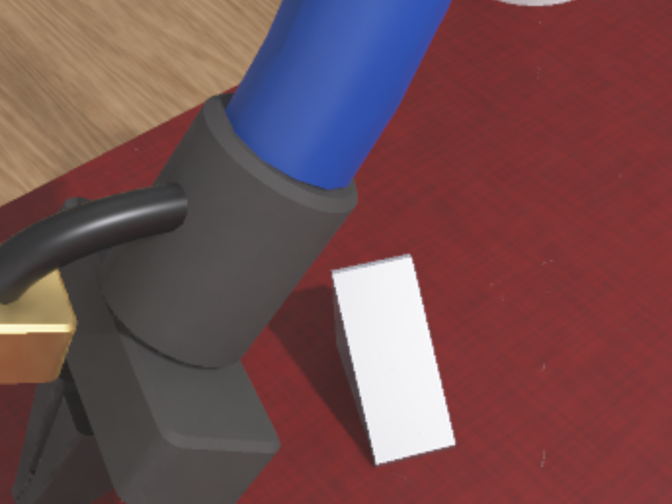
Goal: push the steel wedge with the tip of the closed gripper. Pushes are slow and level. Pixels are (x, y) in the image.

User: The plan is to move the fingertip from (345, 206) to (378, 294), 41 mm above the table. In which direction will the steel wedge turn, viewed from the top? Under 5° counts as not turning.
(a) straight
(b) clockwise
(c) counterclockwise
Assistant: a
